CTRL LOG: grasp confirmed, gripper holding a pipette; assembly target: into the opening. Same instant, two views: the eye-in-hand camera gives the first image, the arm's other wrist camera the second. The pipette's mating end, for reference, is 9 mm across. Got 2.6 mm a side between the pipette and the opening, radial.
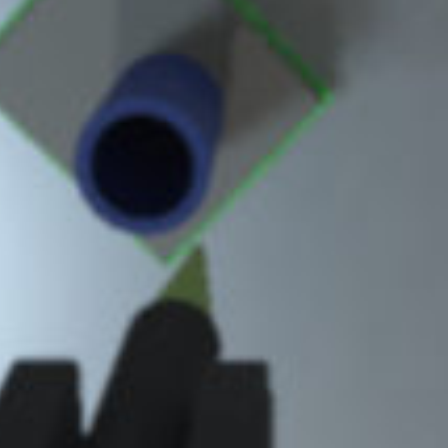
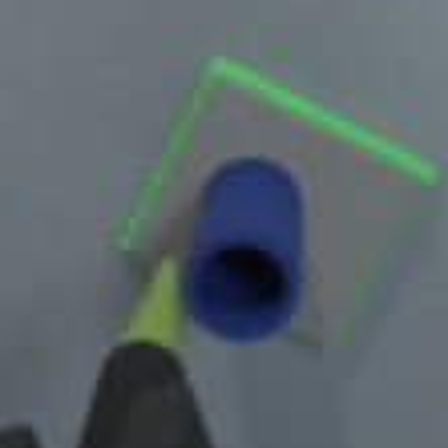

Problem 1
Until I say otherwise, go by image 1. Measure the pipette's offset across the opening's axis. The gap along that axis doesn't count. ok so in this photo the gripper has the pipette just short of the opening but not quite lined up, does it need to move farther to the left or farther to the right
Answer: farther to the left
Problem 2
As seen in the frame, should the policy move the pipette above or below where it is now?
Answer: Above
